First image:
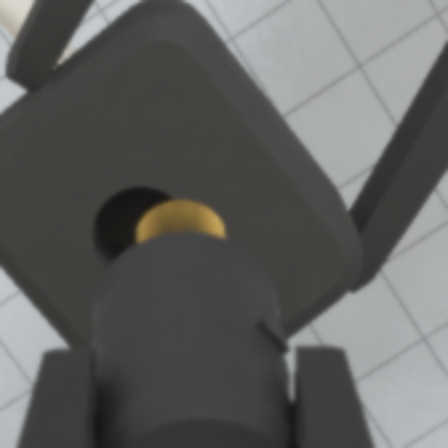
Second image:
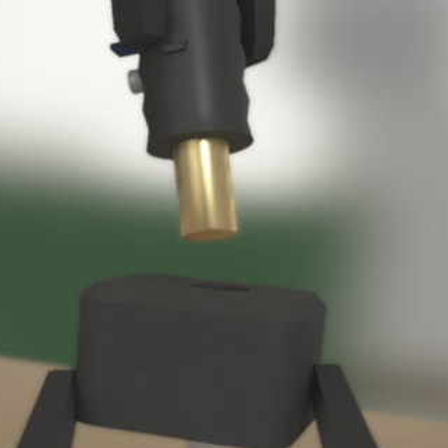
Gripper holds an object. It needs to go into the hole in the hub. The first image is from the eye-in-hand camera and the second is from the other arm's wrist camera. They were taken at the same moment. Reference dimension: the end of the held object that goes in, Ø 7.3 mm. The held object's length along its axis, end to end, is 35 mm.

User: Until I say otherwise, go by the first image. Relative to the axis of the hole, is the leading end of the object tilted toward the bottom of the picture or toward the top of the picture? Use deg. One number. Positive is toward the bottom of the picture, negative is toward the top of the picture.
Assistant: -16.1

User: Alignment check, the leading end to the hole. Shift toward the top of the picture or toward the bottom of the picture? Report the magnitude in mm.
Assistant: down, 1.3 mm

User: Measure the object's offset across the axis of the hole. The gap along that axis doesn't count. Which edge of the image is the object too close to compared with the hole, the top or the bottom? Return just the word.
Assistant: top

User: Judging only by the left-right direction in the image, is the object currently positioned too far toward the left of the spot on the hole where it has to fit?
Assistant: No

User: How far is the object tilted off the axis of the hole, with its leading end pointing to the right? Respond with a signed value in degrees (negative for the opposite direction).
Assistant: -1.2
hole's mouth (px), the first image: [141, 235]
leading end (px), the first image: [180, 238]
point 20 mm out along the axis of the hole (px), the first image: [139, 297]
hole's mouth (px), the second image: [219, 287]
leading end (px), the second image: [209, 235]
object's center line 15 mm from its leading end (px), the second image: [197, 118]
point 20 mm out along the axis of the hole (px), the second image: [231, 132]
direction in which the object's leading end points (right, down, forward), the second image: [0.10, 0.99, 0.02]
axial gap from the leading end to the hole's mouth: 6.9 mm
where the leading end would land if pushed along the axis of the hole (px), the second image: [205, 288]
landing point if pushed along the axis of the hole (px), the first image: [179, 220]

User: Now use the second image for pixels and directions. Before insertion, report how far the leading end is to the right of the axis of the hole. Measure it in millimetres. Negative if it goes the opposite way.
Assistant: -1.8
